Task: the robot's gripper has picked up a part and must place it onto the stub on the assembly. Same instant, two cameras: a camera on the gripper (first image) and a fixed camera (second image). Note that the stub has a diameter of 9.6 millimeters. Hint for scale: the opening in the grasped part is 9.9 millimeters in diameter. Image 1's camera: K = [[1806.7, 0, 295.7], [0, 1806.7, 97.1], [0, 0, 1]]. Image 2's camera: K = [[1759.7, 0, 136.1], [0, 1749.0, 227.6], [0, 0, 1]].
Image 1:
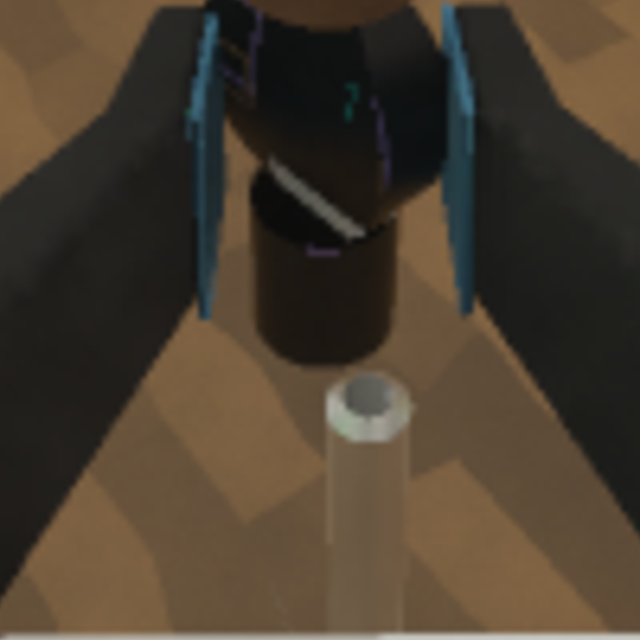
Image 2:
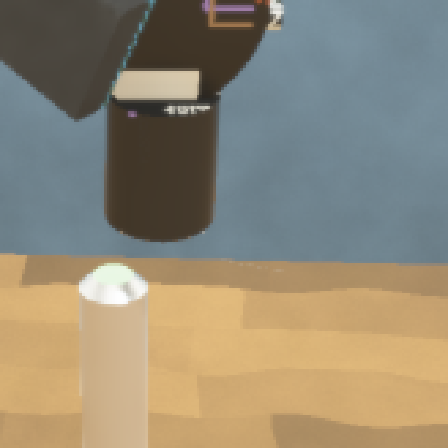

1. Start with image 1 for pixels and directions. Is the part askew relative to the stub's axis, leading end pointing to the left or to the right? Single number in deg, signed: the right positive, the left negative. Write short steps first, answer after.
Leading end at (323, 314)
30 mm back along its center line: (326, 116)
If it were straight, that would be at (319, 127)
The difference has a component of 6.3 px to the right
At about 10.37 px/mm, that's 6.3 / 10.37 = 0.6 mm
Its top leans asin(0.6 / 30) = 1° that way, so its leading end points to the left
Answer: -1

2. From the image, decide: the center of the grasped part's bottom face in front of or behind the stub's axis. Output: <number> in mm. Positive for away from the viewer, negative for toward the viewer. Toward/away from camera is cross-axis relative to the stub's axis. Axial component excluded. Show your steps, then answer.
Image 1: leading end at (323, 314), stub at (368, 396)
Image 2: leading end at (158, 214), stub at (113, 274)
Let g be the gap along the axis, d the offset away from image 1's camera, and s the offset to the right in image 1
s ≈ -4.8 mm
In image 1 it looks 8.6 mm out along the axis: 0.56 g + 0.83 d + 0.02 s = 8.6
In image 2 it looks 8.3 mm out along the axis: 0.86 g - 0.32 d - 0.39 s = 8.3
Solving: g = 9.1 mm, d = 4.3 mm
Answer: 4.3

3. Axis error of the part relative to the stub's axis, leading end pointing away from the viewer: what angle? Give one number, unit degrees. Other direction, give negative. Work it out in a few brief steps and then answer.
If it were straight, the part would be seen about 37° from end-on
It's seen about 39° from end-on
Its top leans 39 - 37 = 2° away from the viewer, so its leading end points toward the viewer
Answer: -2
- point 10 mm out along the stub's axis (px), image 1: (368, 342)
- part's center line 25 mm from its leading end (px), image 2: (164, 51)
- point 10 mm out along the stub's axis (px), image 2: (112, 212)
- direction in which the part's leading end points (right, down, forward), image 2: [-0.02, 0.85, 0.52]
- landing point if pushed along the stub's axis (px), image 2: (158, 270)
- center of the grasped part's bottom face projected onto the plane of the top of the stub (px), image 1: (324, 363)
